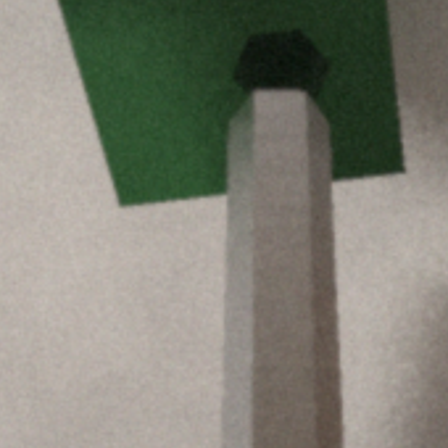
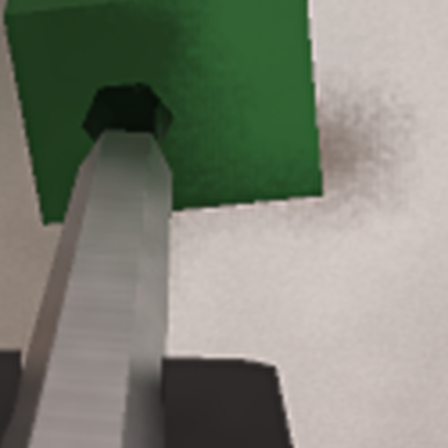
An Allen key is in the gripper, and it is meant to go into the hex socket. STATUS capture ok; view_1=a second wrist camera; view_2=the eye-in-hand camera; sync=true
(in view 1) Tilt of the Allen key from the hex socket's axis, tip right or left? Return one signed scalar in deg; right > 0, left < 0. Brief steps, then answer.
Tip at (279, 119)
30 mm back along its center line: (282, 406)
If it were straight, that would be at (269, 344)
The difference has a component of 15.6 px right
At about 14.01 px/mm, that's 15.6 / 14.01 = 1.1 mm
Its tail end leans asin(1.1 / 30) = 2° that way, so its tip points left
Final answer: -2

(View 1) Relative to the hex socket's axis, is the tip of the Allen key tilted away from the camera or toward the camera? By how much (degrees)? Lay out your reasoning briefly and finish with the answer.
Tip at (279, 119)
30 mm back along its center line: (282, 406)
If it were straight, that would be at (269, 344)
The difference has a component of 68.3 px away from the camera
At about 10.21 px/mm, that's 68.3 / 10.21 = 6.7 mm
Its tail end leans asin(6.7 / 30) = 13° that way, so its tip points toward the camera
Final answer: toward, 13°

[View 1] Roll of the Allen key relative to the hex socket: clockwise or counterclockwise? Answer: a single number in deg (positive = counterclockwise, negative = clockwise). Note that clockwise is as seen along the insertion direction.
-11

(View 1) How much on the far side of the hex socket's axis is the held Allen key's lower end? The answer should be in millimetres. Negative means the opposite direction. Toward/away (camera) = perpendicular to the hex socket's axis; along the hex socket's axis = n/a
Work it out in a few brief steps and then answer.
View 1: tip at (279, 119), hex socket at (281, 71)
View 2: tip at (126, 169), hex socket at (127, 121)
Let g be the gap along the axis, d the offset away from view 1's camera, and s the offset to the right in view 1
s ≈ -0.1 mm
In view 1 it looks 4.2 mm out along the axis: 0.48 g + 0.88 d = 4.2
In view 2 it looks 4.6 mm out along the axis: 0.46 g - 0.89 d - 0.02 s = 4.6
Solving: g = 9.4 mm, d = -0.3 mm
Final answer: -0.3
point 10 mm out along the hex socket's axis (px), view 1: (279, 126)
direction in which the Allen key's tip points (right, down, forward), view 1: [-0.02, -0.80, 0.60]
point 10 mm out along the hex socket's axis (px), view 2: (125, 170)
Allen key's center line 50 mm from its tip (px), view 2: (86, 420)
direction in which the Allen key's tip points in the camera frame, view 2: [0.06, -0.21, 0.98]
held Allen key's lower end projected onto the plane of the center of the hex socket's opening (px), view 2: (128, 124)
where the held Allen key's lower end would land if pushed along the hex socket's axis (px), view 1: (281, 68)
